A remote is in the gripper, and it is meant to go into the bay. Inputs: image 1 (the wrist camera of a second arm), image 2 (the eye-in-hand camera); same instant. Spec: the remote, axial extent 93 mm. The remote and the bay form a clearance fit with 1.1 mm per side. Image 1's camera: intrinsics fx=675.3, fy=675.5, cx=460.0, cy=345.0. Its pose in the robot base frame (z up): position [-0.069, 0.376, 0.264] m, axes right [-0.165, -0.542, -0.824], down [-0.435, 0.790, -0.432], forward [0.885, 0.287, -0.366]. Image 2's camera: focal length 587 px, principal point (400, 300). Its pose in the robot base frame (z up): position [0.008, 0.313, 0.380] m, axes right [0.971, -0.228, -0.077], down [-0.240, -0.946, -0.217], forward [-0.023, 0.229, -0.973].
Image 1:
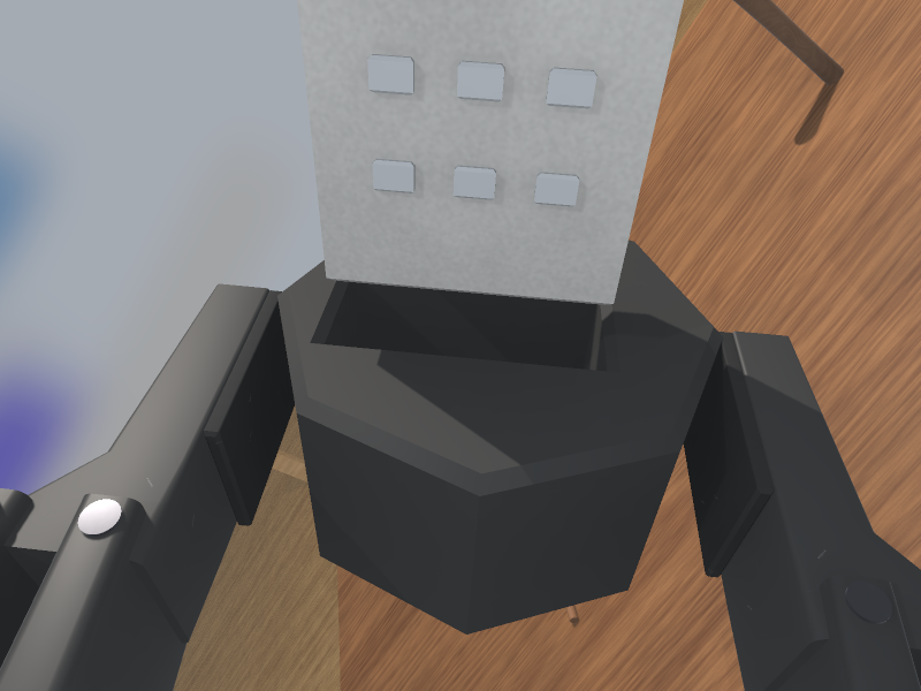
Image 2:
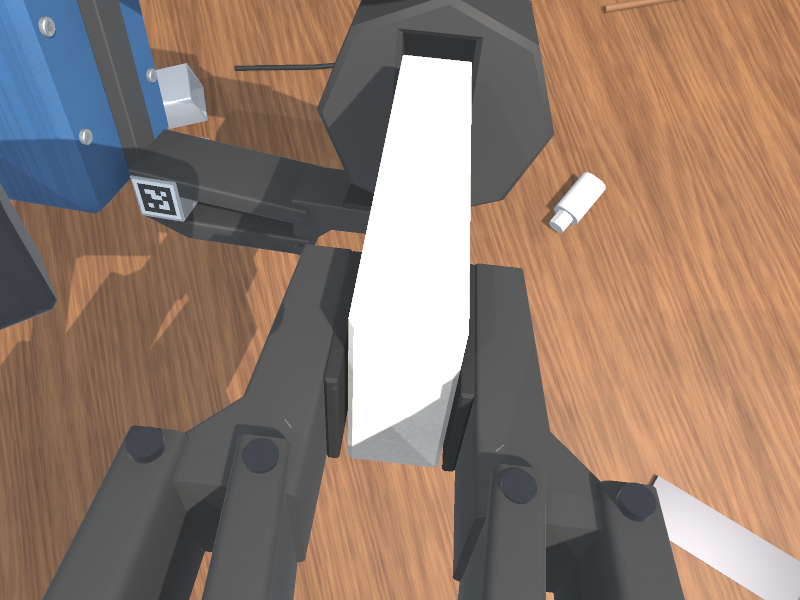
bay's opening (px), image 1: (470, 310)
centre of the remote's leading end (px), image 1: (473, 261)
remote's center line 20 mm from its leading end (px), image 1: (481, 129)
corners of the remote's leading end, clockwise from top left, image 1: (359, 224), (598, 244), (604, 304), (335, 280)
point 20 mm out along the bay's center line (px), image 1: (477, 192)
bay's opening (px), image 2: (431, 111)
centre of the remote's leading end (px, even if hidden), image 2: (429, 126)
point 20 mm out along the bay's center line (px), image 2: (427, 147)
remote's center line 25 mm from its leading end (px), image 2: (424, 177)
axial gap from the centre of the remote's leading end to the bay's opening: 8.9 mm
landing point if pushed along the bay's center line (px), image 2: (431, 111)
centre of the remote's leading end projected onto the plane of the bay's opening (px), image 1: (470, 310)
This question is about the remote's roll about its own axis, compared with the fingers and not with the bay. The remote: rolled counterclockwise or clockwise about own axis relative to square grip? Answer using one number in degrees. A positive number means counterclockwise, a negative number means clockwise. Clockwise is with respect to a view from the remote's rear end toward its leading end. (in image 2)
0
